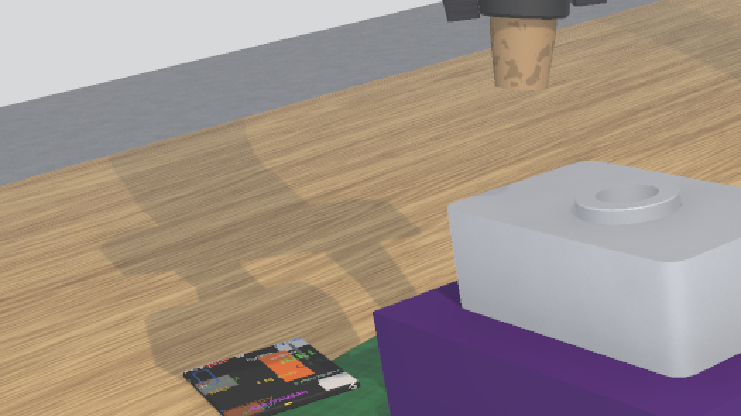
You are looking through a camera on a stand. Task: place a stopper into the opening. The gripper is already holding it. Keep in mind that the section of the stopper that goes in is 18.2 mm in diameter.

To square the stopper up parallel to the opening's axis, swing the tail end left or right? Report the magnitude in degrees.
Left, 8°
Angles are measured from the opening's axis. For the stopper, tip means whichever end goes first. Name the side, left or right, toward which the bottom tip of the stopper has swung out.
left
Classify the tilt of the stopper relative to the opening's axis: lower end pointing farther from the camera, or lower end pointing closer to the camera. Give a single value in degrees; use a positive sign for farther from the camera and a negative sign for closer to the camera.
-5
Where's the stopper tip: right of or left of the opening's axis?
Left
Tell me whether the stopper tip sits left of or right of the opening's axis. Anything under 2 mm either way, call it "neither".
Left
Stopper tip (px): (521, 86)
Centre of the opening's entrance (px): (627, 193)
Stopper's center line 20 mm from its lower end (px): (523, 12)
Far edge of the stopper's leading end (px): (521, 83)
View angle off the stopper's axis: 83°
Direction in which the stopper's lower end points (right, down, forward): [-0.05, 0.95, 0.32]
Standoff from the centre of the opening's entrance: 33.5 mm
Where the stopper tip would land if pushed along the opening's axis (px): (535, 203)
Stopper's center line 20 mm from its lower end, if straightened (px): (512, 13)
